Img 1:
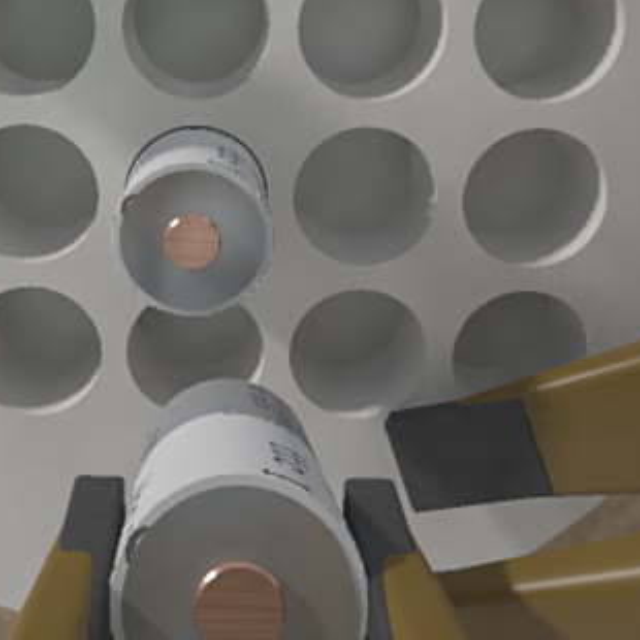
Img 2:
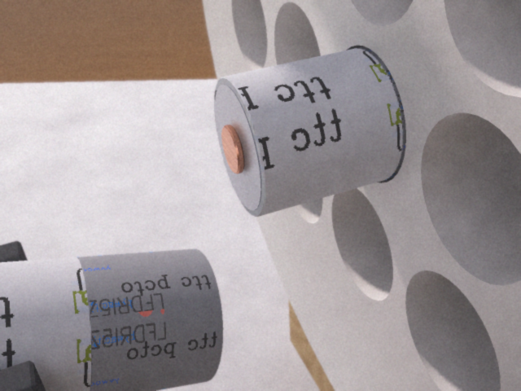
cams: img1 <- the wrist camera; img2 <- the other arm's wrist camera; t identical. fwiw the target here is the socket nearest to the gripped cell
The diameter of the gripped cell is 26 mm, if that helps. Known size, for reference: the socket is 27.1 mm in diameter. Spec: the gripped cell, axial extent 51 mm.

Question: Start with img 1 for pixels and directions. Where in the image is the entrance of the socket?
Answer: (195, 353)
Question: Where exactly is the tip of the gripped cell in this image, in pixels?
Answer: (226, 464)
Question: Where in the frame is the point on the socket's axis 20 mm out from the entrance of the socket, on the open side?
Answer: (192, 402)
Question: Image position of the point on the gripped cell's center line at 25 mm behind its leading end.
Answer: (231, 519)
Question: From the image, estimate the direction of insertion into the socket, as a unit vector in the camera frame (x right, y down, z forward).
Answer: [0.01, -0.21, 0.98]
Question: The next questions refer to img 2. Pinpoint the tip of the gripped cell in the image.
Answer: (200, 313)
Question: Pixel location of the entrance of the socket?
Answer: (359, 242)
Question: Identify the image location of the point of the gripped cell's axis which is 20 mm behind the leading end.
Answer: (97, 326)
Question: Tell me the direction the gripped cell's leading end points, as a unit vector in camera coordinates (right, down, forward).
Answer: [0.90, -0.03, 0.43]
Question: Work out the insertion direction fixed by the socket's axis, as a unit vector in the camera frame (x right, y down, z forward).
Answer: [0.92, -0.26, 0.28]
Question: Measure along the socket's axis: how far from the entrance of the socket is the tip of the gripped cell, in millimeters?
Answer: 39.5 mm
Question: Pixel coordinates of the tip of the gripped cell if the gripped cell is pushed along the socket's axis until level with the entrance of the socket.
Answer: (373, 256)
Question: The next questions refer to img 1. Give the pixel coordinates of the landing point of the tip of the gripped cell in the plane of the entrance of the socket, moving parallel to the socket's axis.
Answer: (224, 352)
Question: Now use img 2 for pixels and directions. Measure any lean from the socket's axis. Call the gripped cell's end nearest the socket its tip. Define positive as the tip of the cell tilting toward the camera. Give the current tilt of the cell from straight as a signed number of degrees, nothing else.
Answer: -12
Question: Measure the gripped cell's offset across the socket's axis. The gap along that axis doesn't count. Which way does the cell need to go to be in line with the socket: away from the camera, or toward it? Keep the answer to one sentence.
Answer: It needs to go away from the camera.
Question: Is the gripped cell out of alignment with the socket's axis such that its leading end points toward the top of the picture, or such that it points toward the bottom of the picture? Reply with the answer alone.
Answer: down
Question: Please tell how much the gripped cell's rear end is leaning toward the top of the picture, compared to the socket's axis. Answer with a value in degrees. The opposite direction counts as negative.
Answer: 11
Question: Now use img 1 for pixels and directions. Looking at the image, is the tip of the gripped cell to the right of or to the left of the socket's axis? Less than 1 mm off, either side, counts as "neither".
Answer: right
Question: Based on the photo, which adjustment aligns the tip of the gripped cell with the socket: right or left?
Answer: left
